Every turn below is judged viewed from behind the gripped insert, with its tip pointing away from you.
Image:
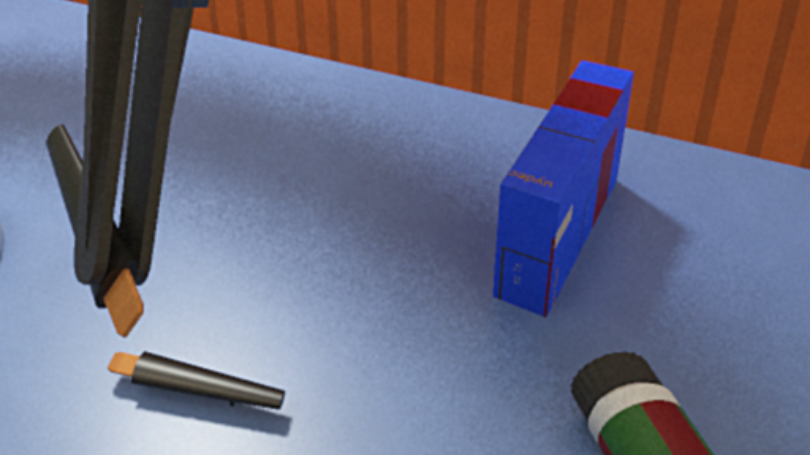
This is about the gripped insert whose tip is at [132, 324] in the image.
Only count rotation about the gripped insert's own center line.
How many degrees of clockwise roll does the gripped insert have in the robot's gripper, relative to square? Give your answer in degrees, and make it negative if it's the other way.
-13
